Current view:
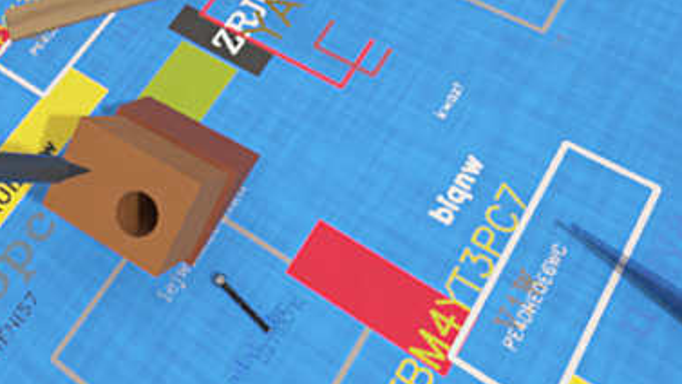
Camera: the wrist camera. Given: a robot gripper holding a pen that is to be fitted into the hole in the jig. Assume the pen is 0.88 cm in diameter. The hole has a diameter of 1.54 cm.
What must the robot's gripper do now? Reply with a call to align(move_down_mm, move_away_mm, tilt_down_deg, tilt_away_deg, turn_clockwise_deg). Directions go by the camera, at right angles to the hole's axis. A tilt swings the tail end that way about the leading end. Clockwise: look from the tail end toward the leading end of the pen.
align(17.7, -12.2, 6, -1, 0)
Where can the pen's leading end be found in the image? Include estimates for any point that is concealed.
(89, 170)
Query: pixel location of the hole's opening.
(136, 214)
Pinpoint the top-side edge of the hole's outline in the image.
(131, 191)
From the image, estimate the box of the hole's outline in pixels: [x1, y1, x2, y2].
[115, 190, 158, 237]
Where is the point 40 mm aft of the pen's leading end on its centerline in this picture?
(19, 168)
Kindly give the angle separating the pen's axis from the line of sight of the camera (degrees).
29.9 degrees
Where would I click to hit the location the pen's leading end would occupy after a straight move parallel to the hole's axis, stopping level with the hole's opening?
(91, 170)
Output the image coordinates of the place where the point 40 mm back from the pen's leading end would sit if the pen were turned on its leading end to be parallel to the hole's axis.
(24, 182)
